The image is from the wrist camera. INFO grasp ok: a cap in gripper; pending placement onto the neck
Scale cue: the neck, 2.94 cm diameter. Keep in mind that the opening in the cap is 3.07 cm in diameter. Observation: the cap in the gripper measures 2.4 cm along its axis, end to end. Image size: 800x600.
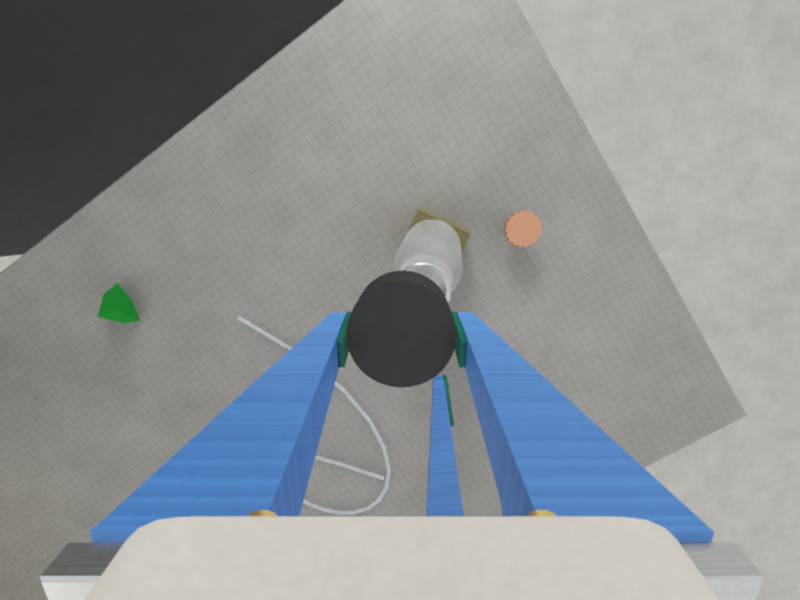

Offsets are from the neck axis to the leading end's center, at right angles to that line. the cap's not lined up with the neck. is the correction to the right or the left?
to the right
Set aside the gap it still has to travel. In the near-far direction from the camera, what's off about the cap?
It's too near the camera.
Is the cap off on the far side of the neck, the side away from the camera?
No
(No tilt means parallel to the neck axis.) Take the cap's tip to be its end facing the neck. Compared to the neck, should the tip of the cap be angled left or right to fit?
Right.
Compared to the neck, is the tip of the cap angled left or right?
Left.
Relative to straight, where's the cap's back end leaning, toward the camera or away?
It's leaning toward the camera.
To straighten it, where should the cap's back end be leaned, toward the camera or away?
It should be leaned away from the camera.
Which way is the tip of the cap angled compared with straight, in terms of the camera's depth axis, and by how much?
Away from the camera, 7°
